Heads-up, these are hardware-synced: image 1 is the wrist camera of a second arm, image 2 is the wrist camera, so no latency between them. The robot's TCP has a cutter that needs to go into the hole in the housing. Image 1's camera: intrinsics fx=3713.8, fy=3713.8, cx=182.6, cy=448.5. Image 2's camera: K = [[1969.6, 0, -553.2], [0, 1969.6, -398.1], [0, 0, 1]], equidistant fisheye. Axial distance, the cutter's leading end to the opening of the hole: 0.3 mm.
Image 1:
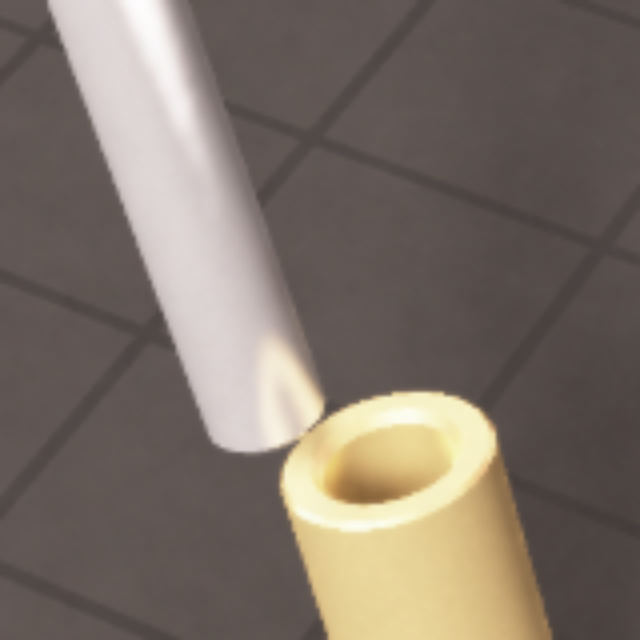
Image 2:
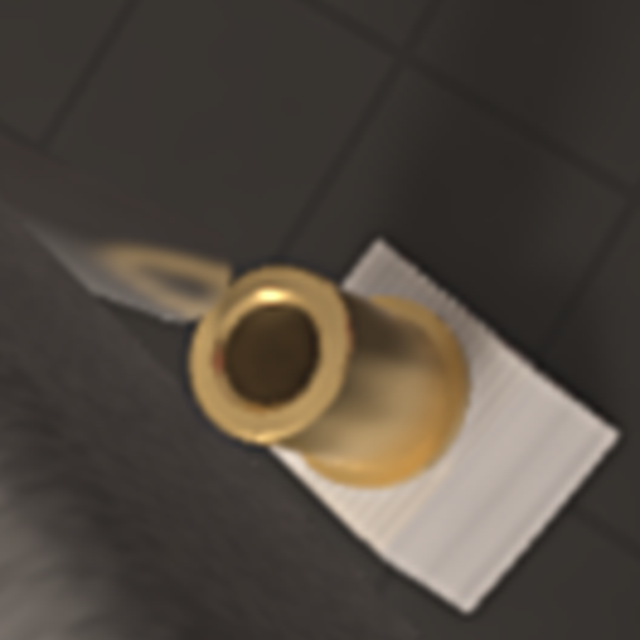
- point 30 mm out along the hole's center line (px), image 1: (292, 141)

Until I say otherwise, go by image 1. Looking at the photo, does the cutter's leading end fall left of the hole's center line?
yes

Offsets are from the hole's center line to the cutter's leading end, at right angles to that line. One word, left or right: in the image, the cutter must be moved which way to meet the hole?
right
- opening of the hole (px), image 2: (267, 351)
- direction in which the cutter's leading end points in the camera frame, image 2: [0.74, 0.43, 0.51]
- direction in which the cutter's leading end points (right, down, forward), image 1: [0.29, 0.78, 0.56]
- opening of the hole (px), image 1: (386, 456)
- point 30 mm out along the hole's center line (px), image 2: (126, 295)
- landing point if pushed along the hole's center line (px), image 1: (270, 425)
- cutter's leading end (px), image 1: (269, 422)

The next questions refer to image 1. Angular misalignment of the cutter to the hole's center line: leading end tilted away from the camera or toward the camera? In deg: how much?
0 deg

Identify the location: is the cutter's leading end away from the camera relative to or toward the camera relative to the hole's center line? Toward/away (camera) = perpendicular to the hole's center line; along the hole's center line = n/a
away

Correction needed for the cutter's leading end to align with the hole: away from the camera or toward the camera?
toward
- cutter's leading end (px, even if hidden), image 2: (192, 274)

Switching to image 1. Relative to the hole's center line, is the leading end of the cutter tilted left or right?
right
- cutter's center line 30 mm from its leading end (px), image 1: (160, 119)
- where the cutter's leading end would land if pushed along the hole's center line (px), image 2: (193, 275)
